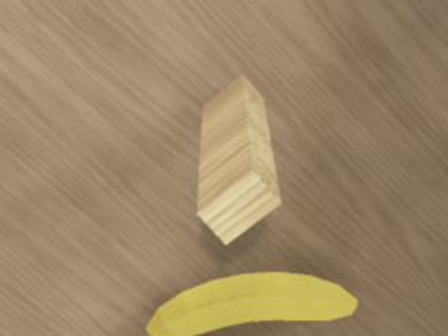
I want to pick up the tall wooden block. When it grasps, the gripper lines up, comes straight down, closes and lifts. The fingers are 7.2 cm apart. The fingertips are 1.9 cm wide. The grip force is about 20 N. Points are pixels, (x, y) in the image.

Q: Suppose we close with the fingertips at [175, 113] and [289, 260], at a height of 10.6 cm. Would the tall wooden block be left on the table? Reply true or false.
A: false
